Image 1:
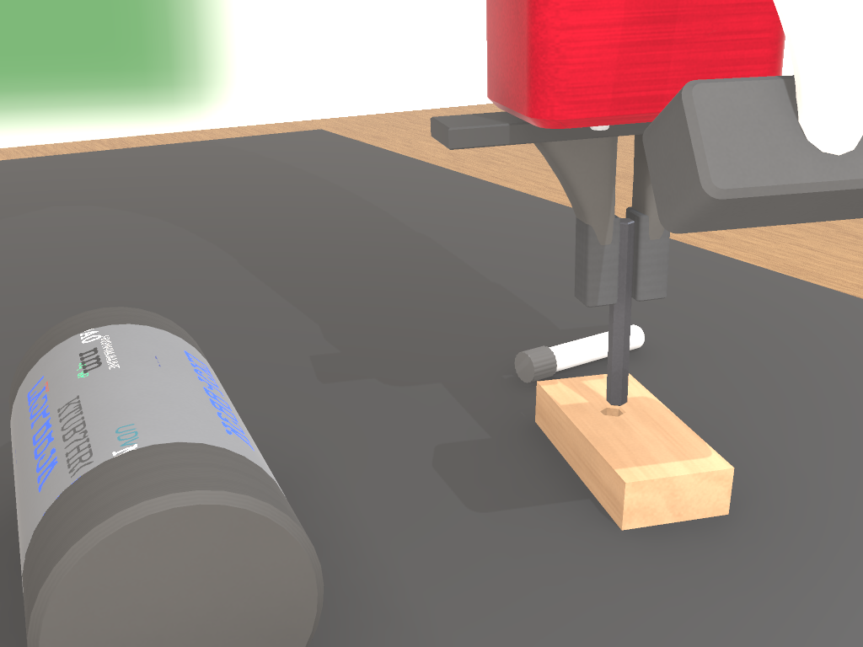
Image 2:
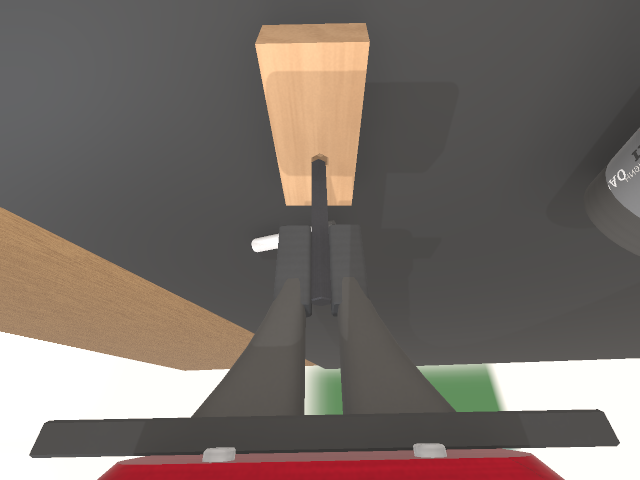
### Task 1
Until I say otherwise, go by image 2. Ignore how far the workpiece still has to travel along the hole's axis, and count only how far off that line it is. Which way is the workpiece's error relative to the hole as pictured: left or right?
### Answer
Left

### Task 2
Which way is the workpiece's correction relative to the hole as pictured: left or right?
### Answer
Right

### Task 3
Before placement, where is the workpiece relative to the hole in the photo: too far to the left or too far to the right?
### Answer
It's too far to the left.

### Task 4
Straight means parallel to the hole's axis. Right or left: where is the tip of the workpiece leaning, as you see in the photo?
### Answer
left

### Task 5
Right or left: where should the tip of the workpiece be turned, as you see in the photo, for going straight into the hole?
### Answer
right

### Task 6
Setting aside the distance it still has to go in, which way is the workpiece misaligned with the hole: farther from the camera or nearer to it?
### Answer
Nearer
